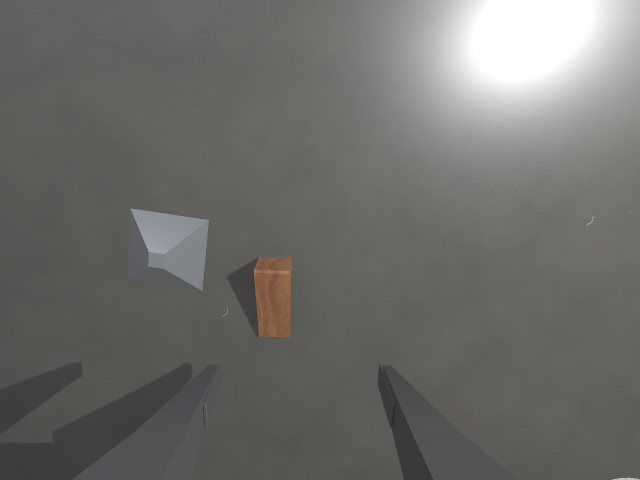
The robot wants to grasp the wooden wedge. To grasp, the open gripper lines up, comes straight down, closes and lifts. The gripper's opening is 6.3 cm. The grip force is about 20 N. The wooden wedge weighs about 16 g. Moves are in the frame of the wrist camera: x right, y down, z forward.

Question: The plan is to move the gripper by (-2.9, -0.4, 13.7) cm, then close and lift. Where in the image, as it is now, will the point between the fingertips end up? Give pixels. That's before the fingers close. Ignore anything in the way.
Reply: (270, 307)

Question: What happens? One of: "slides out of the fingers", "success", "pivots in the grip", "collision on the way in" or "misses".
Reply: success

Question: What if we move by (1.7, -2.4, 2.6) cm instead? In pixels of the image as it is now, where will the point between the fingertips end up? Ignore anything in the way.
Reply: (340, 304)

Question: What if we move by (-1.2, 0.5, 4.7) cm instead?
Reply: (282, 353)

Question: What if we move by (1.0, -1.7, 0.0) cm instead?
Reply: (324, 330)

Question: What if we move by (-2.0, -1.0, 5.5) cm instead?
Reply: (269, 321)
